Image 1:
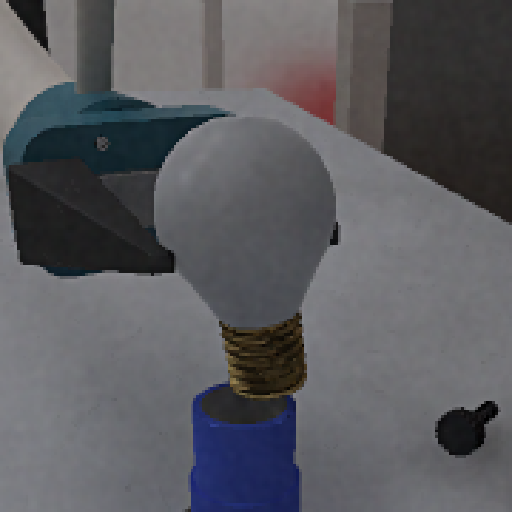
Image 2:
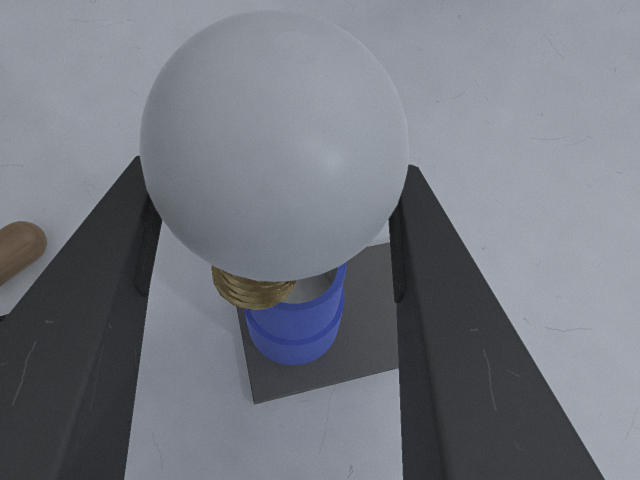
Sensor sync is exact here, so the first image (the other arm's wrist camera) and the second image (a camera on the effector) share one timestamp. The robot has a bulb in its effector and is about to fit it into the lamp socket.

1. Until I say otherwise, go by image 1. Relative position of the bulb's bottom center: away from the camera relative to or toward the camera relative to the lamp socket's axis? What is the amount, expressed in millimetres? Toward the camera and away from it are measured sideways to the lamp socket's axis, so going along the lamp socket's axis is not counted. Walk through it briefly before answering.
Image 1: bottom at [269, 381], lamp socket at [244, 403]
Image 2: bottom at [254, 271], lamp socket at [294, 262]
Let g be the gap along the axis, d the offset away from image 1's camera, and s the offset to the right in image 1
s ≈ 8.0 mm
In image 1 it looks 6.9 mm out along the axis: 0.89 g + 0.46 d - 0.01 s = 6.9
In image 2 it looks -2.9 mm out along the axis: 0.44 g - 0.78 d + 0.44 s = -2.9
Solving: g = 2.8 mm, d = 9.8 mm
=> Away, 9.8 mm
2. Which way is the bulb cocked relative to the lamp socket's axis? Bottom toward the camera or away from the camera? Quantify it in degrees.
Away, 4 degrees
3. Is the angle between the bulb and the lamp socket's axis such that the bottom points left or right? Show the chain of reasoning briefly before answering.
Bottom at [269, 381]
50 mm back along its center line: [248, 235]
If it were straight, that would be at [269, 229]
The difference has a component of 21.0 px left
At about 3.4 px/mm, that's 21.0 / 3.4 = 6.2 mm
Its rear end leans asin(6.2 / 50) = 7° that way, so its bottom points right
=> Right
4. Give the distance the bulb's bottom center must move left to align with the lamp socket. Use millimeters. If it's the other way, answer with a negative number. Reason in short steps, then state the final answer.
Bottom at [269, 381], lamp socket at [244, 403]
Gap along the axis ≈ 2.7 mm
Pushed straight in, it lands at [269, 389]
Its miss has a component of 25.1 px right
Scale that way ≈ 3.12 px/mm
Offset = 25.1 / 3.12 = 8.0 mm
=> 8.0
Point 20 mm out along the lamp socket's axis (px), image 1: [243, 344]
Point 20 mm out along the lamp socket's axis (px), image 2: [294, 230]
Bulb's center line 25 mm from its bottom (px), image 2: [262, 230]
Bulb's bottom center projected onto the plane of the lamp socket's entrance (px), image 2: [255, 275]
